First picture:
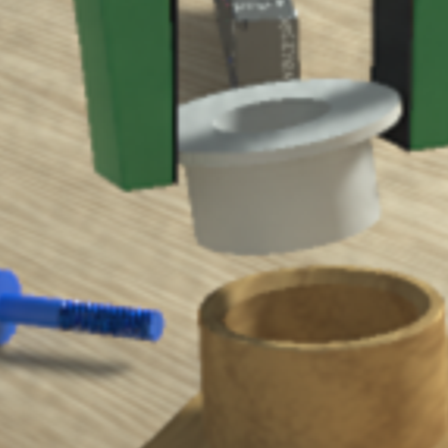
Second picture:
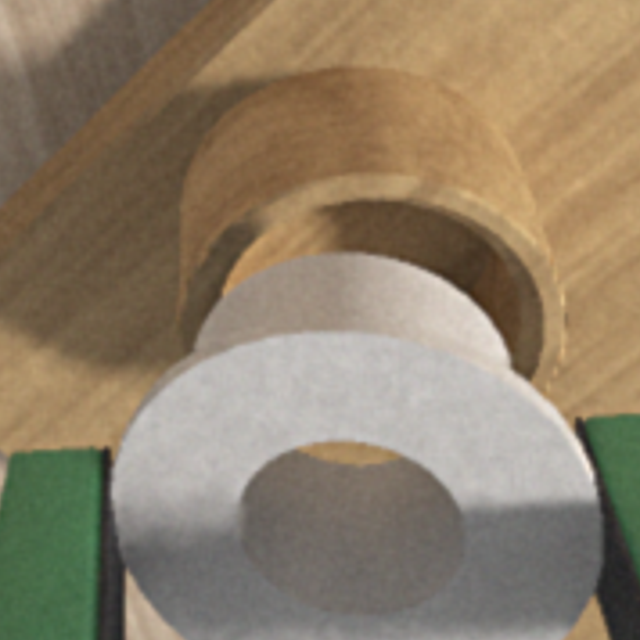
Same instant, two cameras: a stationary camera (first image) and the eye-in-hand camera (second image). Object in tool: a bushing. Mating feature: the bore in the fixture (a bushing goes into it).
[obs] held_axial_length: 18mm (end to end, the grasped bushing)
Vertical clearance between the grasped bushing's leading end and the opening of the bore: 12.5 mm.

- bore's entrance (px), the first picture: (321, 304)
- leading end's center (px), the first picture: (287, 223)
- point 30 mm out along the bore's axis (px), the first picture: (315, 121)
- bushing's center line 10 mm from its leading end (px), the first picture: (279, 163)
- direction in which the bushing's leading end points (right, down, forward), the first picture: [0.13, 0.95, 0.27]
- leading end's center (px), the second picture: (349, 386)
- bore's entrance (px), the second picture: (370, 335)
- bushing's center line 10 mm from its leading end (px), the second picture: (349, 462)
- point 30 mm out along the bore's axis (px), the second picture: (407, 577)
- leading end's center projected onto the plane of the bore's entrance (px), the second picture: (338, 297)
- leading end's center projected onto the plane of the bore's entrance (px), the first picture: (290, 298)
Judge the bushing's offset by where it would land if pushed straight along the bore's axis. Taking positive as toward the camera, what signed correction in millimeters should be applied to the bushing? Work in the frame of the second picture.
-5.2 mm
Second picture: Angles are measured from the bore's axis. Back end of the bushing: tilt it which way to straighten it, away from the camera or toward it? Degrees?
Away from the camera, 3.5°
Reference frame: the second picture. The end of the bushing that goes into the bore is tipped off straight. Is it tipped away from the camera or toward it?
away
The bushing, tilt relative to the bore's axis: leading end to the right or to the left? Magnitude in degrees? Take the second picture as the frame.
4.8° right
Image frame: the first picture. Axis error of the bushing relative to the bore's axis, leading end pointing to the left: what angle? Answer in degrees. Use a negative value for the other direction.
-5.9
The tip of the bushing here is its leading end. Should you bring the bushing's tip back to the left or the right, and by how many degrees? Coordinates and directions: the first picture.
The left, 5.9°
